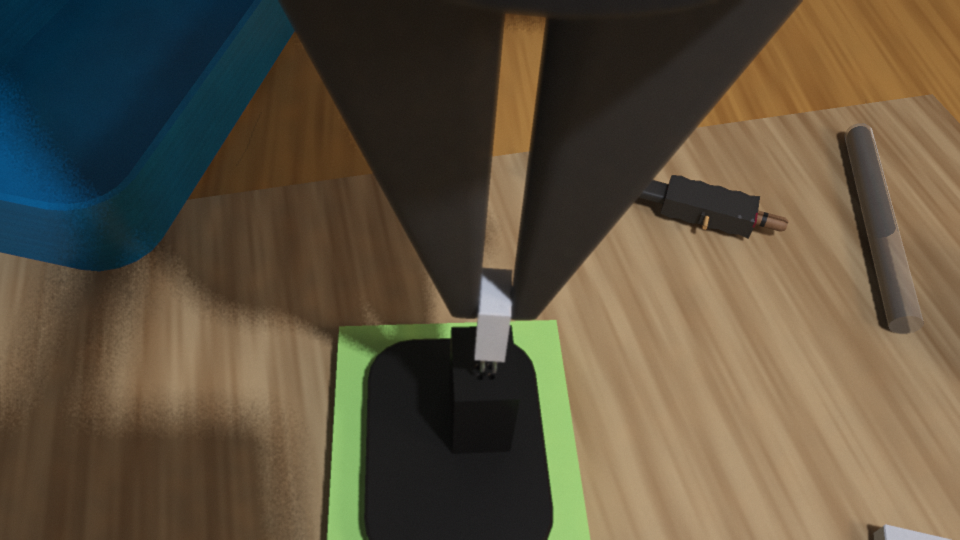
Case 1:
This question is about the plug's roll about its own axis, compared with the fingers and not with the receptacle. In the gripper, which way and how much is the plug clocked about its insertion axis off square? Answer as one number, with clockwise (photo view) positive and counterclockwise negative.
2.6°
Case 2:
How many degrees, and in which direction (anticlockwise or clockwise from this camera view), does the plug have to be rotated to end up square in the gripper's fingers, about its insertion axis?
2.6°, anticlockwise
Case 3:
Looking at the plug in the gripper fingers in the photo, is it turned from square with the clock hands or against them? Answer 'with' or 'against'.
with
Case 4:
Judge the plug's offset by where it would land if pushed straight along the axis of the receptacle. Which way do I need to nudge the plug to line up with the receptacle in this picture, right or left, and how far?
Left, 0.8 mm
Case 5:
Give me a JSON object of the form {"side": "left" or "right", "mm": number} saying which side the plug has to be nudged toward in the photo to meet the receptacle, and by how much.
{"side": "left", "mm": 0.8}
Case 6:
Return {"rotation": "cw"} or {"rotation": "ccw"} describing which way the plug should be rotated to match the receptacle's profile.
{"rotation": "ccw"}
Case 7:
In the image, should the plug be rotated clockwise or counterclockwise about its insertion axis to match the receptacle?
counterclockwise
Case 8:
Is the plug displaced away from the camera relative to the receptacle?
No
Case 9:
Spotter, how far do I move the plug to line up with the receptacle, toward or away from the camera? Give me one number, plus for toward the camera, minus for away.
-1.7 mm
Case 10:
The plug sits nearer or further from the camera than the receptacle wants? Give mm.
Nearer, 1.7 mm.
